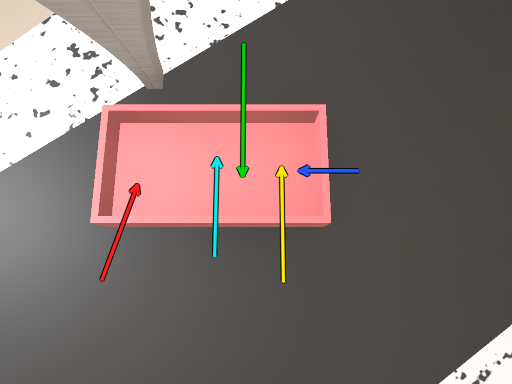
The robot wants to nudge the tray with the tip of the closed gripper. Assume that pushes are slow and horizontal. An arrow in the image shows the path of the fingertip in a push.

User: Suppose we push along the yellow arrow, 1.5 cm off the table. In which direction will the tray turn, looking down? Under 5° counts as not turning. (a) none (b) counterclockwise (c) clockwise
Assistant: b

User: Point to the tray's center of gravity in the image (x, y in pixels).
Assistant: (215, 168)
